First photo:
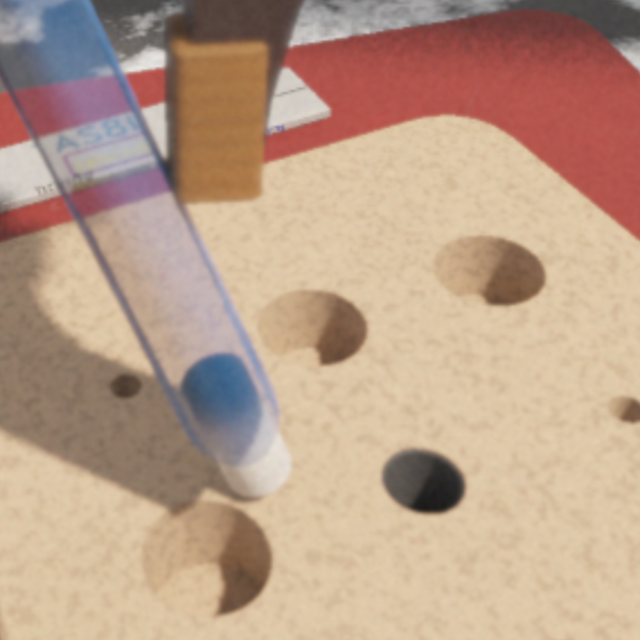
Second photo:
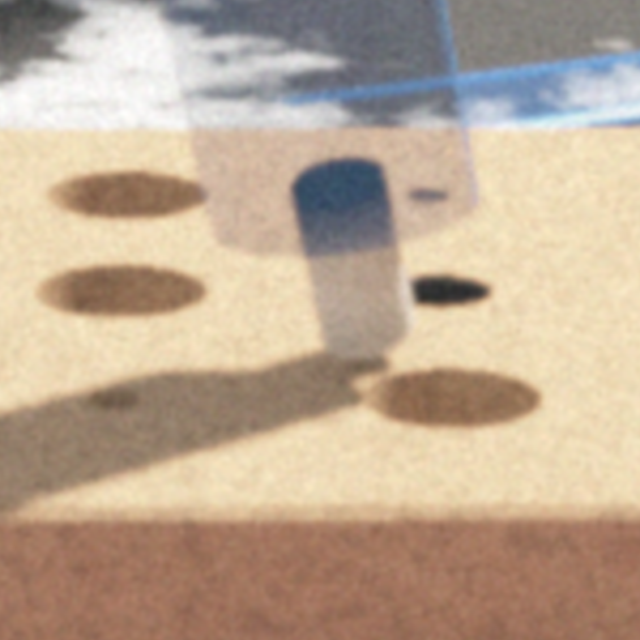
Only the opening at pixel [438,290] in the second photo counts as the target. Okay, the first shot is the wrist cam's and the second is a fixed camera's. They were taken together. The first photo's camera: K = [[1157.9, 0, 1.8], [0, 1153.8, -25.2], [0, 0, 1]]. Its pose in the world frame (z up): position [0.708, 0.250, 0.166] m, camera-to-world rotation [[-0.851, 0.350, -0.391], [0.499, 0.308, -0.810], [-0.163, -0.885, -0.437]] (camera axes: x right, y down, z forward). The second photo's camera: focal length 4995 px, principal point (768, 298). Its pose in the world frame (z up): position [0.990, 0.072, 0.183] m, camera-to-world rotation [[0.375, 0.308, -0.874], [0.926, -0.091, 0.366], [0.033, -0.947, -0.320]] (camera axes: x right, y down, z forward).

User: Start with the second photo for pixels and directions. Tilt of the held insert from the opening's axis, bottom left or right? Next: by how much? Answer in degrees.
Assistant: right, 10°

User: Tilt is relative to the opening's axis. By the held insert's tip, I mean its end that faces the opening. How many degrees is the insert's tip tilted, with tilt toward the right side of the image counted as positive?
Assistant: 10°

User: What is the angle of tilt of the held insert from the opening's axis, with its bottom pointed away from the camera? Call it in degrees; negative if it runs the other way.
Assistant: 14

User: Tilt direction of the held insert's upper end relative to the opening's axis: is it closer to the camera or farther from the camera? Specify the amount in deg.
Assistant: closer, 14°

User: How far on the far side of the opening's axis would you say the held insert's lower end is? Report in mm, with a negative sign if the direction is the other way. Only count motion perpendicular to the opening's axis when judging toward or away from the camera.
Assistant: -15.8

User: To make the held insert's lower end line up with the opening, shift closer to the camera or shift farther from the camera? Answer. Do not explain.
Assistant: farther

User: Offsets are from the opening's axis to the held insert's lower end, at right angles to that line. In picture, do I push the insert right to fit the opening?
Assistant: Yes

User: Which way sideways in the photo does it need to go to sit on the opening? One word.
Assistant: right
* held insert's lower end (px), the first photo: (259, 470)
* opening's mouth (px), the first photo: (423, 480)
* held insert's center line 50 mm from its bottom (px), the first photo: (66, 83)
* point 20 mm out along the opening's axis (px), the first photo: (422, 338)
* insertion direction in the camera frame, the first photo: [0.16, 0.88, 0.44]
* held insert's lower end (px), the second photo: (368, 332)
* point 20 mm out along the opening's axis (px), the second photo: (442, 42)
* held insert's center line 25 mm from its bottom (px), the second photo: (310, 45)
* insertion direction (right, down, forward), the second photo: [-0.03, 0.95, 0.32]
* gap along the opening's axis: 2.0 mm
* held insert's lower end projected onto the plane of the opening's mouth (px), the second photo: (368, 357)
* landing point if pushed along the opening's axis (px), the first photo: (261, 483)
